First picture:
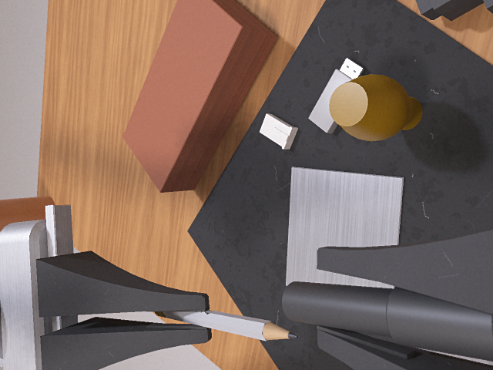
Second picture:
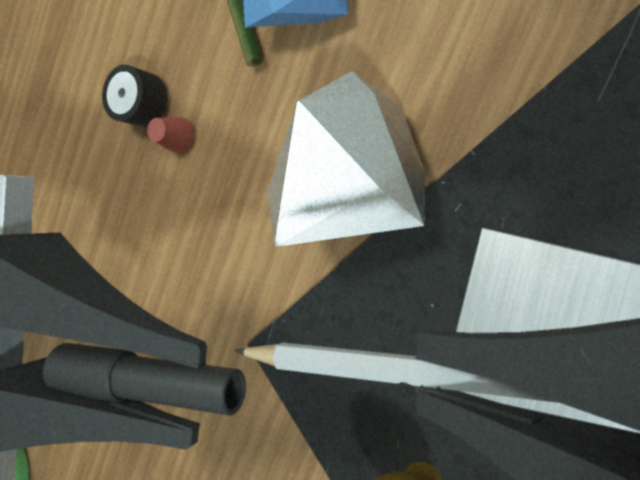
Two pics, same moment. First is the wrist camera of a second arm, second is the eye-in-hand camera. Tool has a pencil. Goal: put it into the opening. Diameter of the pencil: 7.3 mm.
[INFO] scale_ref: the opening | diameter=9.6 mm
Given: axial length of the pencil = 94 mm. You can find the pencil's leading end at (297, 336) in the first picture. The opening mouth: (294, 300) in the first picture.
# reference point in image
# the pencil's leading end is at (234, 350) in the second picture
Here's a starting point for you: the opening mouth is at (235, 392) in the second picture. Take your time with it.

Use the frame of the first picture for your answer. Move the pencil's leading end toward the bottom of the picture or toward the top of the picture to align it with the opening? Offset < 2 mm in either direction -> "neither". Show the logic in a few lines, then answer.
Leading end at (297, 336), opening at (294, 300)
Gap along the axis ≈ 0.1 mm
Pushed straight in, it lands at (297, 336)
Its miss has a component of 35.1 px toward the bottom of the picture
Scale that way ≈ 3.06 px/mm
Offset = 35.1 / 3.06 = 11.5 mm
Final answer: Up

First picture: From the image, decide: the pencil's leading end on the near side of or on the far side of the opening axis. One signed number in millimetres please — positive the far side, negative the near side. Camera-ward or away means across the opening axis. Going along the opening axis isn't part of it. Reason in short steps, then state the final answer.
The first picture: leading end at (297, 336), opening at (294, 300)
The second picture: leading end at (234, 350), opening at (235, 392)
Let g be the gap along the axis, d the offset away from the first picture's camera, and s the offset downward in the first picture
s ≈ 11.5 mm
In the first picture it looks -2.0 mm out along the axis: 0.73 g - 0.68 d + 0.03 s = -2.0
In the second picture it looks -2.1 mm out along the axis: 0.87 g + 0.39 d - 0.32 s = -2.1
Solving: g = 0.2 mm, d = 3.6 mm
Final answer: 3.6

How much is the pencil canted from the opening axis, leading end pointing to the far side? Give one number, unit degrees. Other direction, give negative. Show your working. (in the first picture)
Leading end at (297, 336)
50 mm back along its center line: (210, 319)
If it were straight, that would be at (210, 319)
The difference has a component of 0.0 px to the near side
At about 1.88 px/mm, that's 0.0 / 1.88 = 0.0 mm
Its back end leans asin(0.0 / 50) = 0° that way
Final answer: 0

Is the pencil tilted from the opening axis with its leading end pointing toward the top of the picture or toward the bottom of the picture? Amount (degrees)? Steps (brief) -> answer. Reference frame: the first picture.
Leading end at (297, 336)
50 mm back along its center line: (210, 319)
If it were straight, that would be at (210, 319)
The difference has a component of 0.0 px toward the bottom of the picture
At about 2.46 px/mm, that's 0.0 / 2.46 = 0.0 mm
Its back end leans asin(0.0 / 50) = 0° that way
Final answer: 0°
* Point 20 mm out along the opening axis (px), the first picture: (255, 296)
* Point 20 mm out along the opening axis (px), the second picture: (298, 401)
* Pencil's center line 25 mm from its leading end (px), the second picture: (316, 359)
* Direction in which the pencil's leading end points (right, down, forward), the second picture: [-0.92, -0.02, 0.39]
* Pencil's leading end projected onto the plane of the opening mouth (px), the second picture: (234, 350)
